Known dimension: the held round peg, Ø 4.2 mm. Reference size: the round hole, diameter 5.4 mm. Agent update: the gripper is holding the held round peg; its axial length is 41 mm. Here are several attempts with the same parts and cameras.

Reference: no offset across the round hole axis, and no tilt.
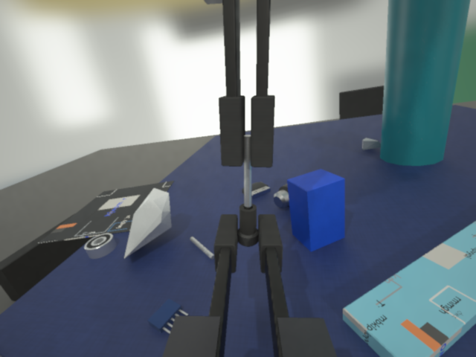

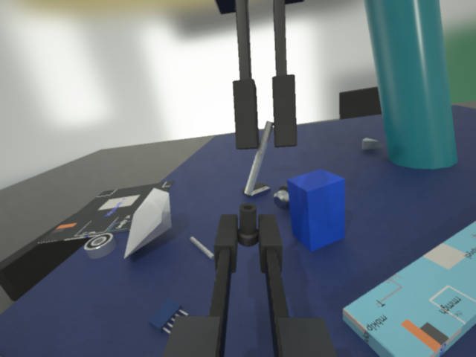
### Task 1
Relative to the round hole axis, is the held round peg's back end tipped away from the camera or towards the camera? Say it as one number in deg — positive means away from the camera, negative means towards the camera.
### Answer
+5.6
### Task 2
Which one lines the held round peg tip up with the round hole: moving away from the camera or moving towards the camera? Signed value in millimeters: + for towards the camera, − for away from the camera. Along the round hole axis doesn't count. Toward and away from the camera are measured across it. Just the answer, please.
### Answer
-1.6
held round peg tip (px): (247, 193)
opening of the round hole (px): (247, 207)
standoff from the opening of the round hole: 9.5 mm

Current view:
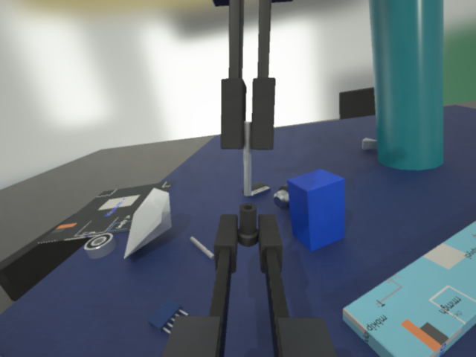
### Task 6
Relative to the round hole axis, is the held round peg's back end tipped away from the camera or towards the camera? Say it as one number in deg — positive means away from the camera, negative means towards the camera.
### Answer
-0.1
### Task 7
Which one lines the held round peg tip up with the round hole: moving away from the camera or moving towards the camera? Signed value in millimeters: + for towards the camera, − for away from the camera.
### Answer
-0.1
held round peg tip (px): (247, 194)
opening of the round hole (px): (247, 207)
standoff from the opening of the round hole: 8.0 mm
